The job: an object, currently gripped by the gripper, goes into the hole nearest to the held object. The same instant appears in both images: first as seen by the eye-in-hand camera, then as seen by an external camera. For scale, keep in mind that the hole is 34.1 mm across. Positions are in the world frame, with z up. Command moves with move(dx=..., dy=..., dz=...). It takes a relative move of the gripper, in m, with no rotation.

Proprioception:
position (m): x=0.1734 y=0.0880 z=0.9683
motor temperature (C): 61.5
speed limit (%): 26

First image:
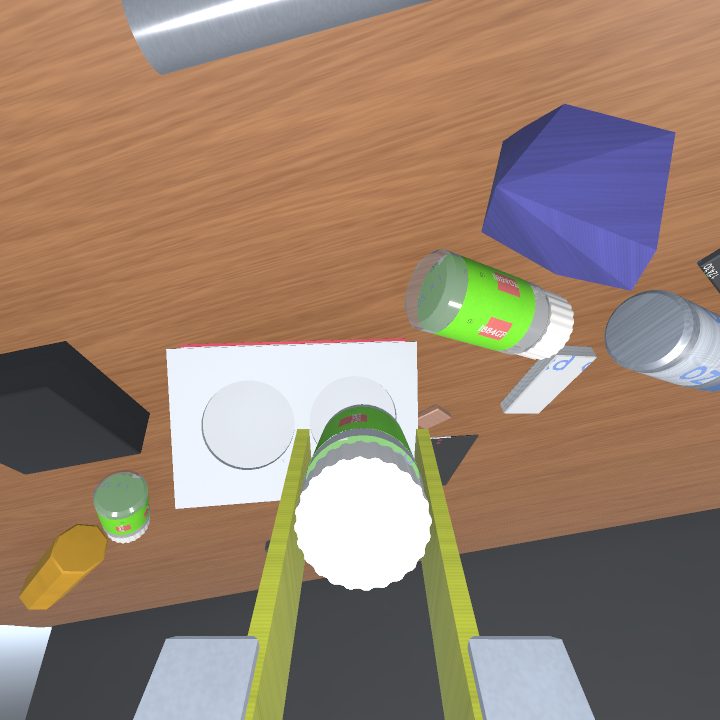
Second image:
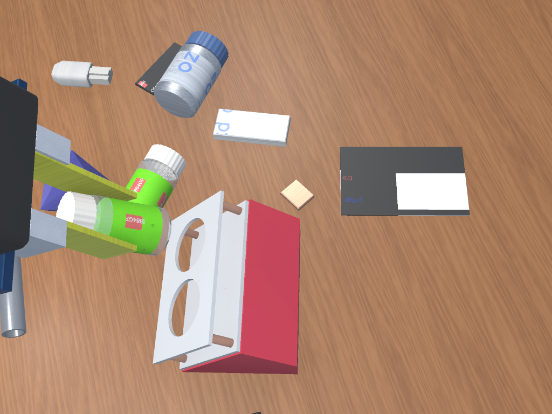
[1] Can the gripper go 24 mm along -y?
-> move(dx=0.0000, dy=-0.0240, dz=0.0000)
